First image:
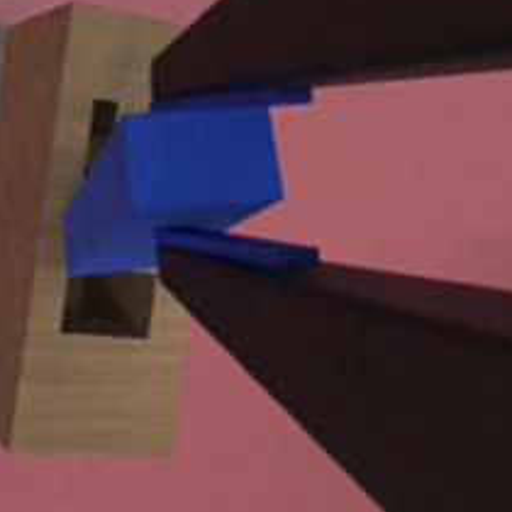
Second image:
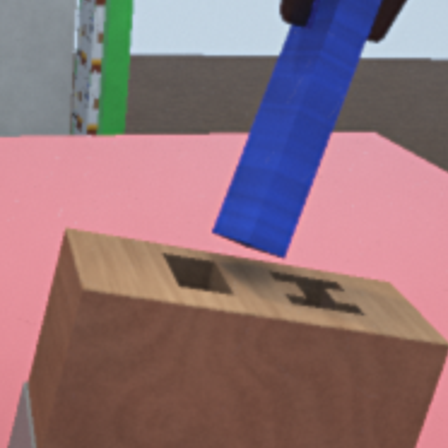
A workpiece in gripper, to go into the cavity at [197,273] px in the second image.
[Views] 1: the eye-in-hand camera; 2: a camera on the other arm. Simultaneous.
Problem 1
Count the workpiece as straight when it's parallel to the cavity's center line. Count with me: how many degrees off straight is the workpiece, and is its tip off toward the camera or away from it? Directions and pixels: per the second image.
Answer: 20.5 degrees, toward the camera.
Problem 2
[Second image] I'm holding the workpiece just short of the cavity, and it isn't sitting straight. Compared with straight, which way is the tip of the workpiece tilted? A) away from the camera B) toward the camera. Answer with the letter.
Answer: B
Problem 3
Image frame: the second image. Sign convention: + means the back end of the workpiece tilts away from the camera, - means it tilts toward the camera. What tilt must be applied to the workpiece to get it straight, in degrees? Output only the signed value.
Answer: -20.5
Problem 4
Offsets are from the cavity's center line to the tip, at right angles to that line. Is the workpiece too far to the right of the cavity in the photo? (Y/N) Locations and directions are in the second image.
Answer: Y
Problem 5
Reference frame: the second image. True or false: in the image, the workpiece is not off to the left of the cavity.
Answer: True
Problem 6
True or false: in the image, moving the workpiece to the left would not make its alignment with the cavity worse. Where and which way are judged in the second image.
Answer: True
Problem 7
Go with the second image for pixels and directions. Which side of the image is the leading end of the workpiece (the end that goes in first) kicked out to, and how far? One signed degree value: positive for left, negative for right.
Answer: 5.0°
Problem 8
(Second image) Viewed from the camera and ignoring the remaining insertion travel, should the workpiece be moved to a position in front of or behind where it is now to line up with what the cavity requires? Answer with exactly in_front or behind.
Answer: in_front
